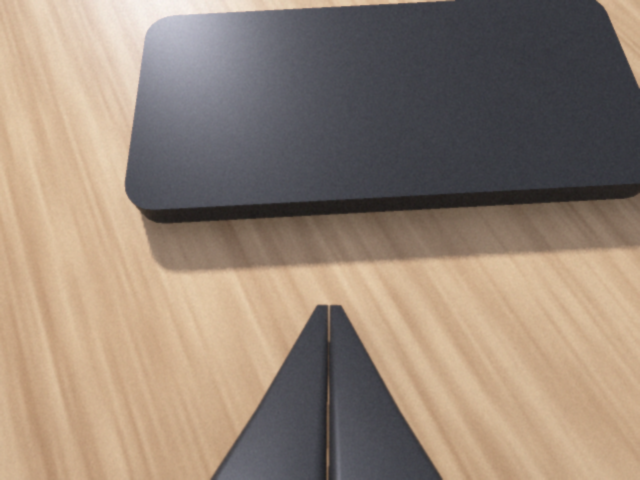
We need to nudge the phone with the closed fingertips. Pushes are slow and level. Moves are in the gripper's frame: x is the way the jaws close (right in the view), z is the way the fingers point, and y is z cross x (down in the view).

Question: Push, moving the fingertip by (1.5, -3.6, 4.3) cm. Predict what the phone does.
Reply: It slides along with almost no turn.
